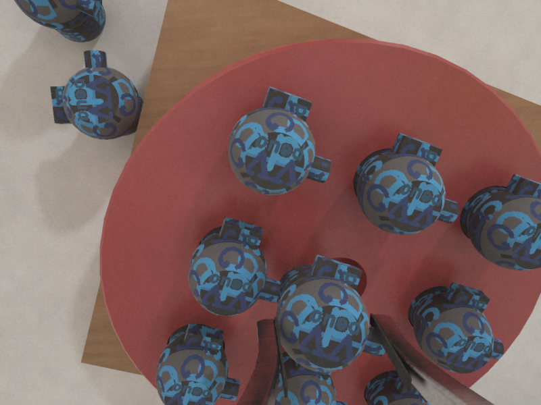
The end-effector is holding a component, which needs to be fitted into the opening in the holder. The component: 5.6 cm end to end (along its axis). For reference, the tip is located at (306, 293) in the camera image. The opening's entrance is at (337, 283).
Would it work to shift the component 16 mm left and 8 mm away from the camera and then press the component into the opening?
Not yet. That move goes the wrong way. Swing the component's tail end 5° left and 18° away from the camera, pivoting on its tip. Shift the component 16 mm right and 8 mm away from the camera. Then push it straight in.
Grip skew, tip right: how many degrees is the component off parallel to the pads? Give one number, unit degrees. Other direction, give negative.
+1
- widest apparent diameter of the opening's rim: 60 px
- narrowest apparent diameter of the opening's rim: 50 px
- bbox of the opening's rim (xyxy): [308, 257, 366, 308]
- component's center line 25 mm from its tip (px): (314, 309)
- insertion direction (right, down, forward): [-0.07, -0.36, 0.93]
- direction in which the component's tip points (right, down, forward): [-0.06, -0.03, 1.00]
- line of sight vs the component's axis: 17°
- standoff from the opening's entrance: 11 mm
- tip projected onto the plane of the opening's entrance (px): (302, 280)
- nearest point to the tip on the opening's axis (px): (342, 296)
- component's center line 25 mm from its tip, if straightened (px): (315, 327)
